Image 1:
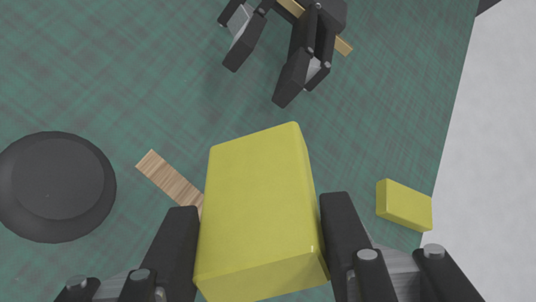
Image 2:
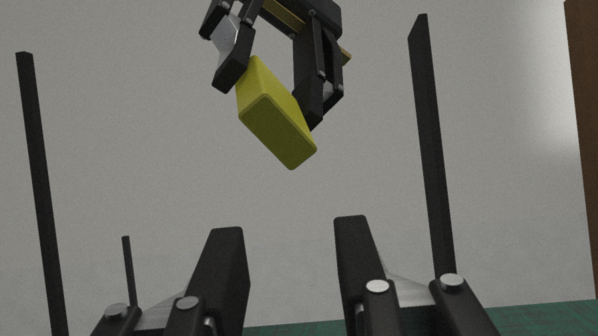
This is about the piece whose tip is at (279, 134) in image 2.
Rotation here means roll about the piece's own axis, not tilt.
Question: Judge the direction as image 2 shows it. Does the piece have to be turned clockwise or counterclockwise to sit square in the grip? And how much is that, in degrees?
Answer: counterclockwise, 14.0°
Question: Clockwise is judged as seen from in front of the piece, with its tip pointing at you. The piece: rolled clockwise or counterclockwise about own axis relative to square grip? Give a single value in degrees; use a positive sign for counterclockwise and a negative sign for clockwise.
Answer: -14.0
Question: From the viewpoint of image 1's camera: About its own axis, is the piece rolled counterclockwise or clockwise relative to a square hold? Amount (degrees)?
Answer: counterclockwise, 14.0°
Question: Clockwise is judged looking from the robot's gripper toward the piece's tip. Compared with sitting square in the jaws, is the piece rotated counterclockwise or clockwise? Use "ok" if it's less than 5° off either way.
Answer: counterclockwise
